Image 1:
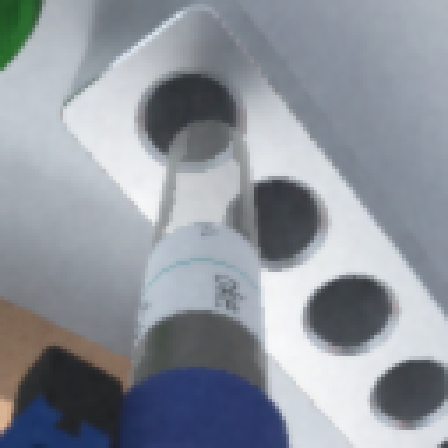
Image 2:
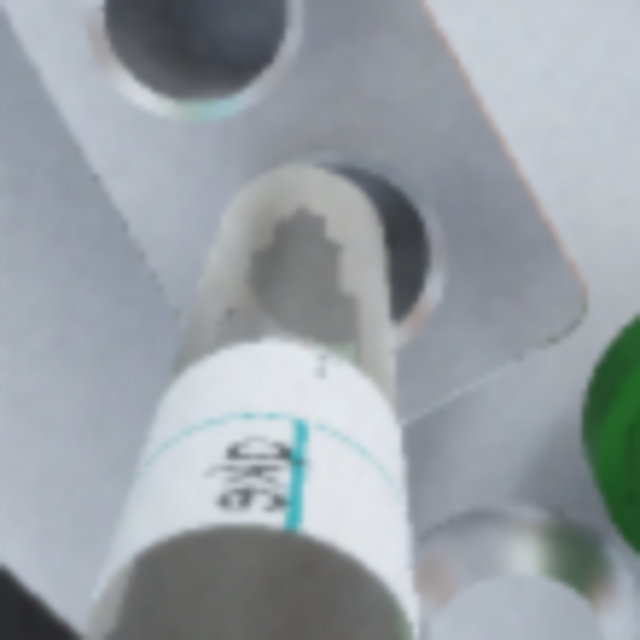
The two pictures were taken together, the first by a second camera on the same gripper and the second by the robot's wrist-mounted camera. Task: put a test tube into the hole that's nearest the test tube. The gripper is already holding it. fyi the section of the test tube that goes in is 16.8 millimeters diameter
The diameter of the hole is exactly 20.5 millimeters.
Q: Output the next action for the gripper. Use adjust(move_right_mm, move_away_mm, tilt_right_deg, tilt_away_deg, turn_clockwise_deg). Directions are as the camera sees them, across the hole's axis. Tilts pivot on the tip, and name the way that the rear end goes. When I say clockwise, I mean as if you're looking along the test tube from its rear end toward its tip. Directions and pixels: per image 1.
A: adjust(-3.6, -3.7, 2, 4, 0)
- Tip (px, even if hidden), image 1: (209, 158)
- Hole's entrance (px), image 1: (191, 122)
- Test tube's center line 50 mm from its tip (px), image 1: (204, 265)
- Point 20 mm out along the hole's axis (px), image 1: (190, 158)
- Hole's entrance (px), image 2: (336, 260)
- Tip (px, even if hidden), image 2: (302, 244)
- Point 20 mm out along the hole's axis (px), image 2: (330, 304)
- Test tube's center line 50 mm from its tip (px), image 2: (277, 441)
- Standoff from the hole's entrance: 11.5 mm
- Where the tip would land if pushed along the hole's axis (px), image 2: (307, 223)
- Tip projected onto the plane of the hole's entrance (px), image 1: (208, 137)
